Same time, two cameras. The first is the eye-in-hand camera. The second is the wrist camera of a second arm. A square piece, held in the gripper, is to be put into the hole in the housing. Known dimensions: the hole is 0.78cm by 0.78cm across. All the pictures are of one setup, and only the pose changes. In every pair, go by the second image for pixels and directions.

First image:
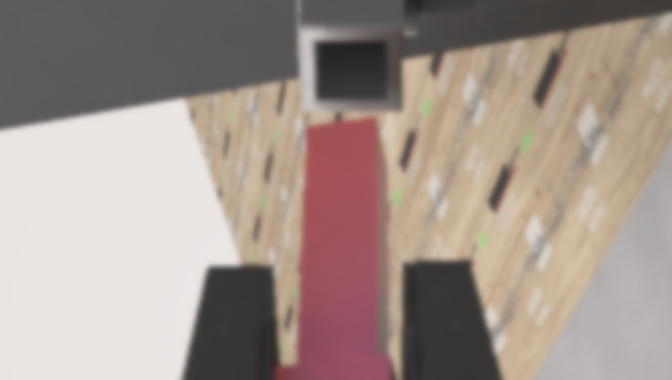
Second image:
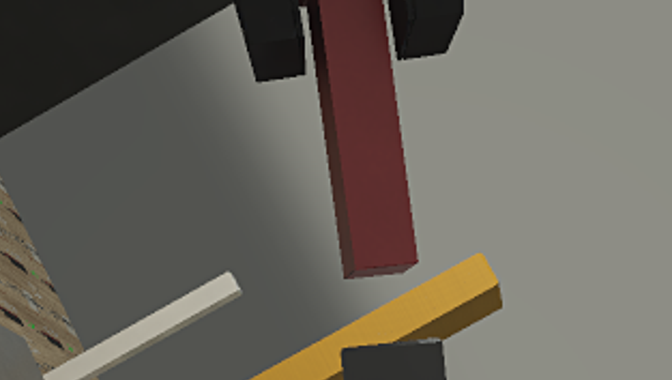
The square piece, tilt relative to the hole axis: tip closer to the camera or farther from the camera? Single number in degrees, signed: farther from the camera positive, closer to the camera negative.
-4

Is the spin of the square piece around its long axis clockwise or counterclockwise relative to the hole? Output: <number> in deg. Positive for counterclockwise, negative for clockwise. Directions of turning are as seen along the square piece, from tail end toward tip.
+9

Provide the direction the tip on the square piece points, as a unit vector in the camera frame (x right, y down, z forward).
[0.14, 0.99, 0.05]

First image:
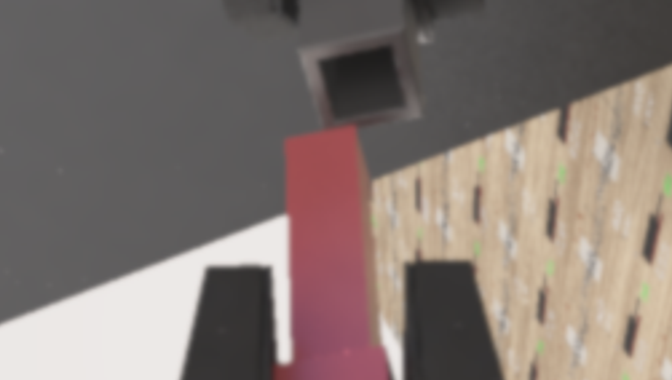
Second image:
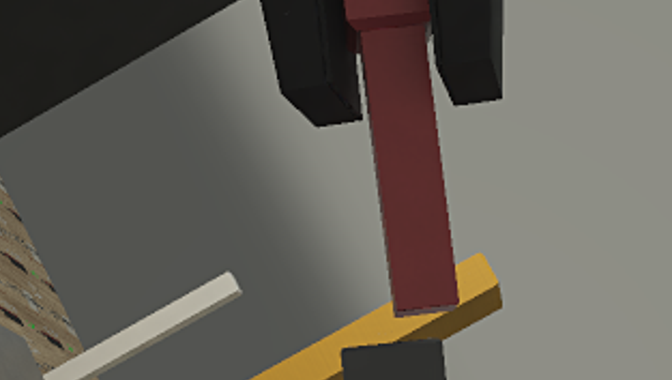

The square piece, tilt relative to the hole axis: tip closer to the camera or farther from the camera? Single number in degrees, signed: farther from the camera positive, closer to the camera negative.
-5

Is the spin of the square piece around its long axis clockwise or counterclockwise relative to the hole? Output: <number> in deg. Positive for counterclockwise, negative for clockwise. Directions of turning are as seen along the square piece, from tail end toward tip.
-1

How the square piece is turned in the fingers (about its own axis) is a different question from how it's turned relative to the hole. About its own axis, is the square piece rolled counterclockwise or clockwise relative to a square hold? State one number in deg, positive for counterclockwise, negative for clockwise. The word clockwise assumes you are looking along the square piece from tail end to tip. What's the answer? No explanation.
+12

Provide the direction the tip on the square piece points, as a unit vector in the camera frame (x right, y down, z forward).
[0.13, 0.99, 0.04]

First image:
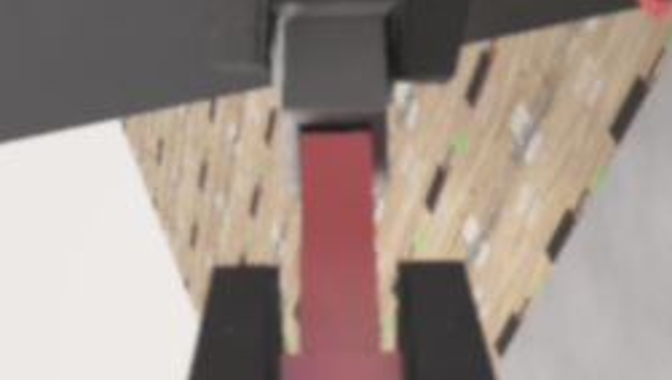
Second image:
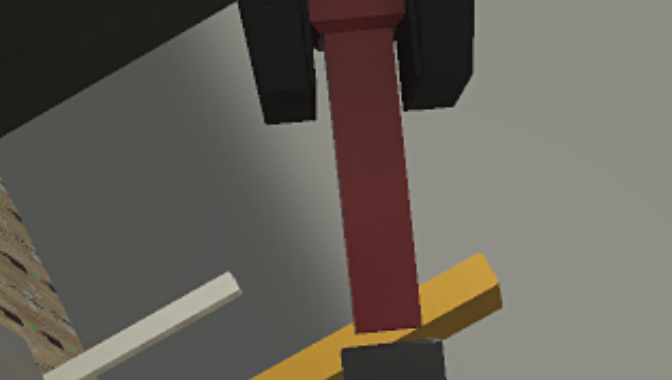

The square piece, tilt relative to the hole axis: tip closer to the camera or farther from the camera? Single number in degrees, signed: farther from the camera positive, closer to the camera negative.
0

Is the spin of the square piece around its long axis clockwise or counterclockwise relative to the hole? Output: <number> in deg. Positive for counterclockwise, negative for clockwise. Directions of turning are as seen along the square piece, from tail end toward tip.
0

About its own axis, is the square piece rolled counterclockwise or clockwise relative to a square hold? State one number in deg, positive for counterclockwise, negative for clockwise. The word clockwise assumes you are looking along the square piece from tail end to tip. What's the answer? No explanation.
0

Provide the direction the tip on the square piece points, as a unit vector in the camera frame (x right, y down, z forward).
[0.11, 0.99, 0.12]

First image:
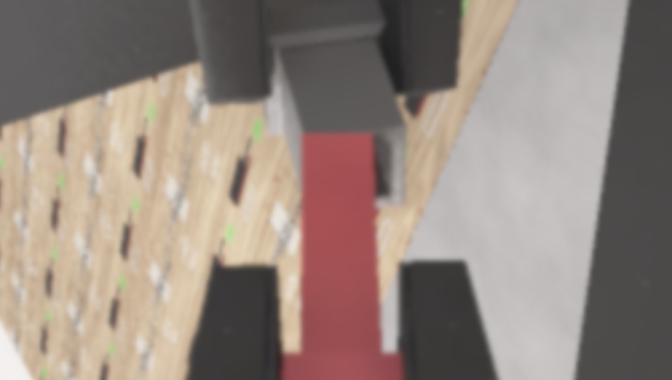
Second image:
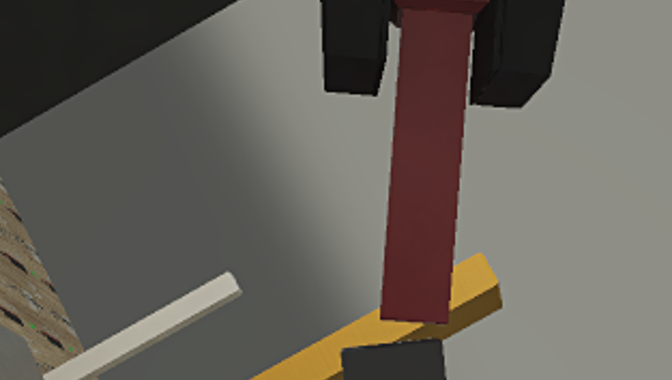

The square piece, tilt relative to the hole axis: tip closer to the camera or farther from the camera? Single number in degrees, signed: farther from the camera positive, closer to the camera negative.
0

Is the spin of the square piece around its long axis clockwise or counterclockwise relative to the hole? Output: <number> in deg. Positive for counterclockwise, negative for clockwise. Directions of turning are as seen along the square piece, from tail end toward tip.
-2

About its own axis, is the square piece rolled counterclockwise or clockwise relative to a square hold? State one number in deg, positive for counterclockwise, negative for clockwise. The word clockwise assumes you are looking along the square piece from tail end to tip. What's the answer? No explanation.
-2

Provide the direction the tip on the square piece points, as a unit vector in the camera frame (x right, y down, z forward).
[-0.07, 0.99, 0.12]
